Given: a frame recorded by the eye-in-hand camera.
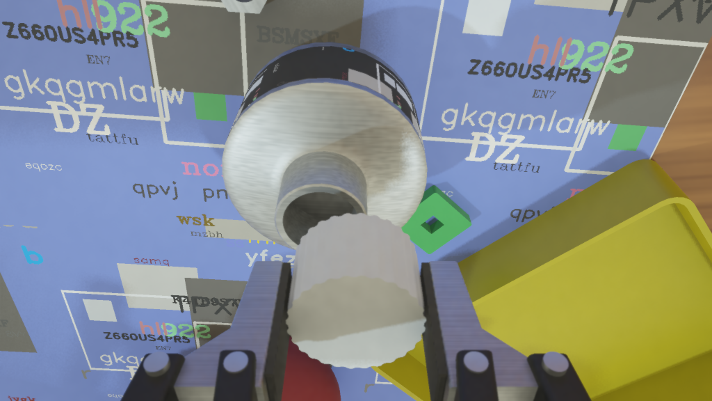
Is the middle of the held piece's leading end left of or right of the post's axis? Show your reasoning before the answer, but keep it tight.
Leading end at (356, 261), post at (321, 223)
Gap along the axis ≈ 10.7 mm
Pushed straight on, it lands at (356, 234)
Its miss has a component of 35.4 px right
Scale that way ≈ 3.62 px/mm
Offset = 35.4 / 3.62 = 9.8 mm
Answer: right

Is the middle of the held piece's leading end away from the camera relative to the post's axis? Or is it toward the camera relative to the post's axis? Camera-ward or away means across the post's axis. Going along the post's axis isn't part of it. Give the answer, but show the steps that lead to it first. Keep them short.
Leading end at (356, 261), post at (321, 223)
Gap along the axis ≈ 10.7 mm
Pushed straight on, it lands at (356, 234)
Its miss has a component of 10.0 px away from the camera
Scale that way ≈ 2.8 px/mm
Offset = 10.0 / 2.8 = 3.6 mm
Answer: away

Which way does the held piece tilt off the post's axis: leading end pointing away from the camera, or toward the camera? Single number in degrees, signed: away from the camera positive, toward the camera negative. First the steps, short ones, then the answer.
Leading end at (356, 261)
20 mm back along its center line: (356, 321)
If it were straight, that would be at (356, 321)
The difference has a component of 0.0 px away from the camera
At about 2.91 px/mm, that's 0.0 / 2.91 = 0.0 mm
Its tail end leans asin(0.0 / 20) = 0° that way
Answer: 0
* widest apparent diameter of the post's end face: 90 px
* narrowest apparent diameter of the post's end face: 70 px
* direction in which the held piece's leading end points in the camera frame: [0.00, -0.59, 0.81]
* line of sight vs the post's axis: 39°
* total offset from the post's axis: 10.4 mm
